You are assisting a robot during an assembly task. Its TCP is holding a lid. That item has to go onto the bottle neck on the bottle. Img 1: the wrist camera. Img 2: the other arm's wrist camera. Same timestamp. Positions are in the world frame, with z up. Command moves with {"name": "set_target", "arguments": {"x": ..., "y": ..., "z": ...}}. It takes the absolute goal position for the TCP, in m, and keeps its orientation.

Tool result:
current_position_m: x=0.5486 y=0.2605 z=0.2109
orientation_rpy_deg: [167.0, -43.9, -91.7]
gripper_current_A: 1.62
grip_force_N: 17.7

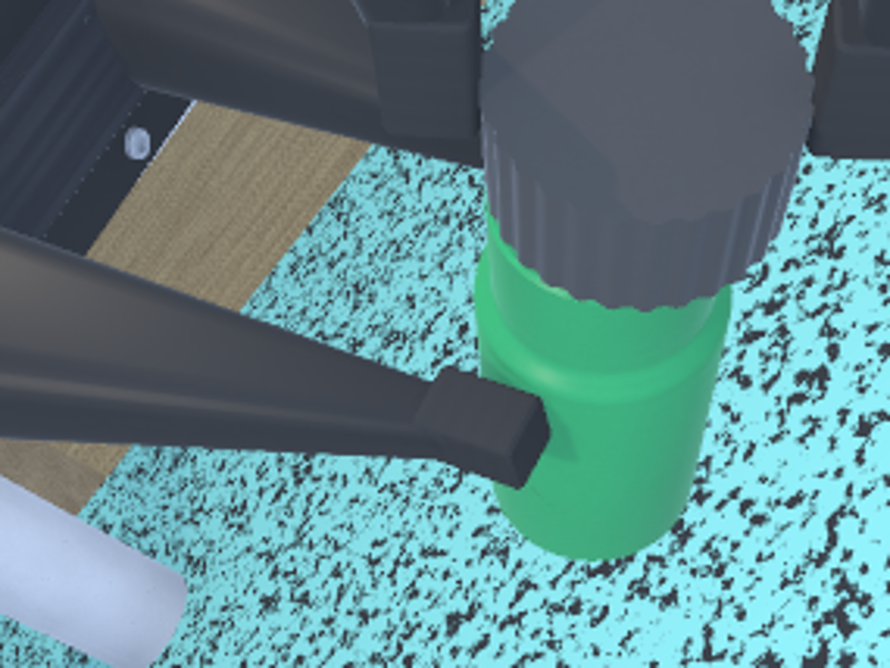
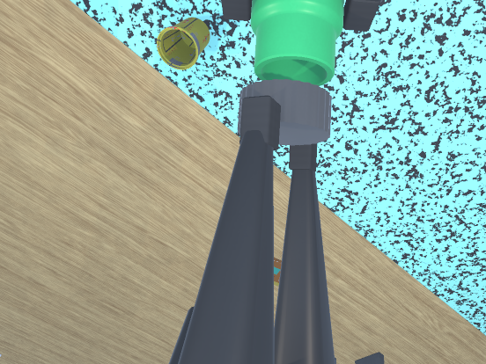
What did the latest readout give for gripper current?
1.62 A
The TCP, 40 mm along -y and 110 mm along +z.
{"name": "set_target", "arguments": {"x": 0.5486, "y": 0.2205, "z": 0.3209}}
